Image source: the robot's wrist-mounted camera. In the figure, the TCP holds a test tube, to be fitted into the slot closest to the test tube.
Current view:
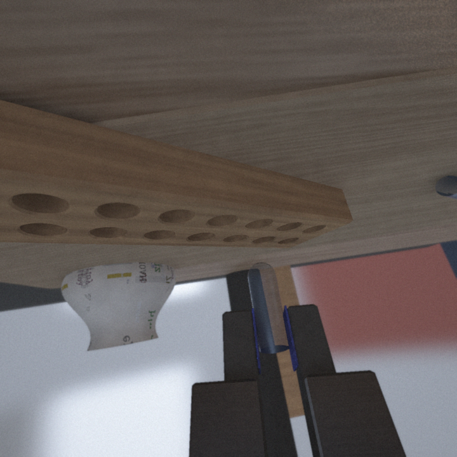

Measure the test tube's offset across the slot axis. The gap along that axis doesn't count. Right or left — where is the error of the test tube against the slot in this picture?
Left
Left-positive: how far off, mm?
3.8 mm
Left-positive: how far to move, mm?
-3.8 mm
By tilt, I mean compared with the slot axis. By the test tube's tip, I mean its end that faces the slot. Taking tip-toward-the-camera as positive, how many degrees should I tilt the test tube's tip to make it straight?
-5.5 degrees
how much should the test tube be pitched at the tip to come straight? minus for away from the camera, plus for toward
-5.5°
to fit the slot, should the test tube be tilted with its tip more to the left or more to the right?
left
